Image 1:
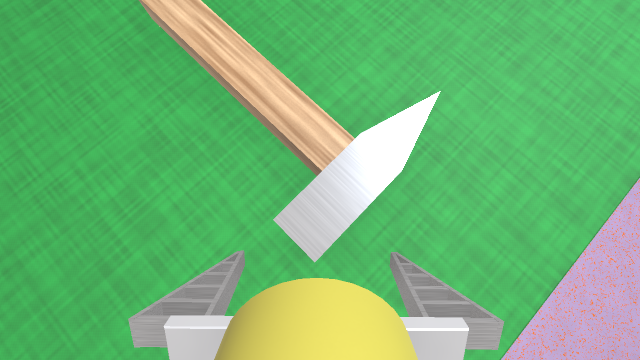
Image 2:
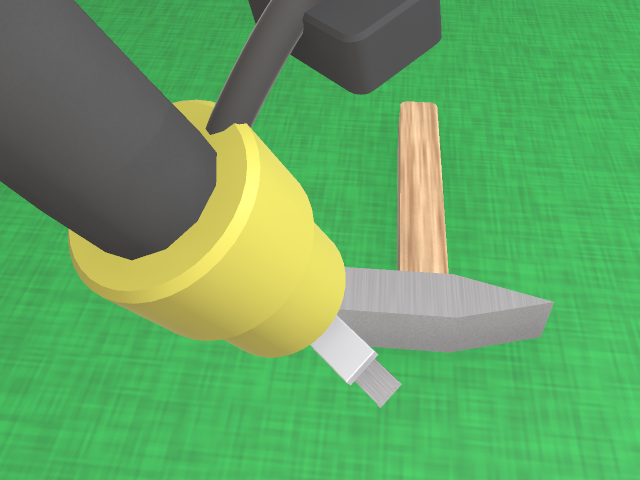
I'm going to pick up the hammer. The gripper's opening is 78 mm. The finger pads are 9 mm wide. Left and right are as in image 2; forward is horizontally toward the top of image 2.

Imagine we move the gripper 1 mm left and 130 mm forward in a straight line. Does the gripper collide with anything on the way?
Yes
